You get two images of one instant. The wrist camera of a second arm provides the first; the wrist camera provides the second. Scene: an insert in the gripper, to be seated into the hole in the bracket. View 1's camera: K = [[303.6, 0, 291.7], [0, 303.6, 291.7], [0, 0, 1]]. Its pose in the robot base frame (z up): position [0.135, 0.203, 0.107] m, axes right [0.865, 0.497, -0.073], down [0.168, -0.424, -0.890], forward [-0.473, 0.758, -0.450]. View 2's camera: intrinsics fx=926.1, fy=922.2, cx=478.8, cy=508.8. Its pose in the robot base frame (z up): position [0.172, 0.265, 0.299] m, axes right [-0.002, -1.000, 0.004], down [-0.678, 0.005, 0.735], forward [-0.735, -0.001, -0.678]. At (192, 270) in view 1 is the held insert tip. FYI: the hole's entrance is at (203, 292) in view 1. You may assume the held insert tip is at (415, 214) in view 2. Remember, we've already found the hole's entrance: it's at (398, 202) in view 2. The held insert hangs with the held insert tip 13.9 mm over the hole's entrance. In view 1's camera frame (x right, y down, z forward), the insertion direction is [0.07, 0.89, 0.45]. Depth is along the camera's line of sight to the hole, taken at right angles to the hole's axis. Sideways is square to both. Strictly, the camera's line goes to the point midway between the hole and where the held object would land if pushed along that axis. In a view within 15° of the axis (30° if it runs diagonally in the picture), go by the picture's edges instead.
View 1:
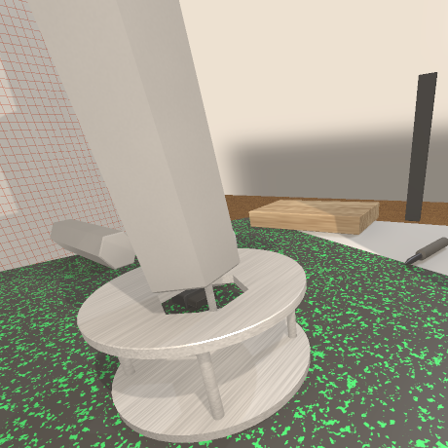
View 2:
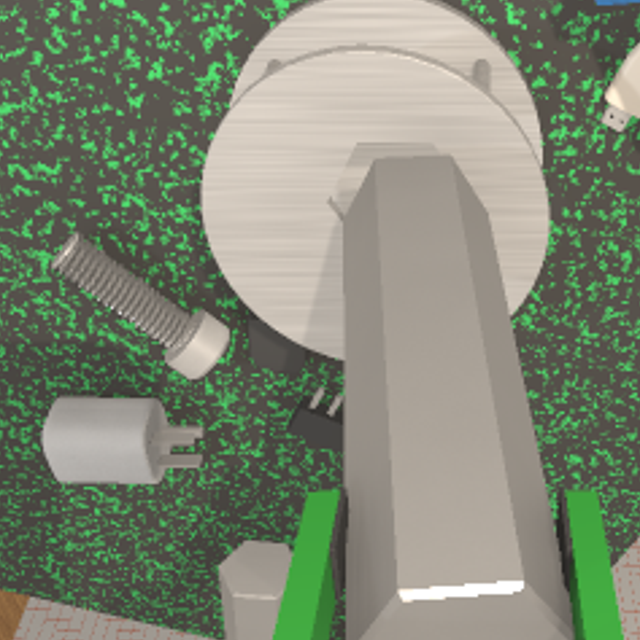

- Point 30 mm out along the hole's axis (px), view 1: (188, 227)
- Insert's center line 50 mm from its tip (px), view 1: (148, 136)
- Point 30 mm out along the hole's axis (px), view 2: (392, 258)
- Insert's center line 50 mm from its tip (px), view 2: (427, 319)
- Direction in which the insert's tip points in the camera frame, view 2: [-0.10, -0.73, 0.67]
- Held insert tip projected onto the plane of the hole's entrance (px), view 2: (417, 189)
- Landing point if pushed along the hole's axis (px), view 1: (199, 299)

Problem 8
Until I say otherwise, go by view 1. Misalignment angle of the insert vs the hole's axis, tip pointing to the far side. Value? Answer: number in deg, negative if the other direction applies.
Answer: 4

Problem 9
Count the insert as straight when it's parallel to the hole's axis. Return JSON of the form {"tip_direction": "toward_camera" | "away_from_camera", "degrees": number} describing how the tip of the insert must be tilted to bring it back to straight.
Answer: {"tip_direction": "toward_camera", "degrees": 4}

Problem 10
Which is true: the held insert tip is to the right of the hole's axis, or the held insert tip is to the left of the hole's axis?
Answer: Left

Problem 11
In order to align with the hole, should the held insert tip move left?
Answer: No

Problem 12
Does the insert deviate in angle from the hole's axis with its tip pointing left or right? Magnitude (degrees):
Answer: Right, 4°

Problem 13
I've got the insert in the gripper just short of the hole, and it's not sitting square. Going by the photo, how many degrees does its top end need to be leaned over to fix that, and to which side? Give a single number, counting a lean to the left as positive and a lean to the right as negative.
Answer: -4°

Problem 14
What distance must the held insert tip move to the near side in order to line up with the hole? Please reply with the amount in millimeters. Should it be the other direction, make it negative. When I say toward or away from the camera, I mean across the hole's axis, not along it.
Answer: -7

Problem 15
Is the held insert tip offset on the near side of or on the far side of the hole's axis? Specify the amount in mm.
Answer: Near side, 7 mm
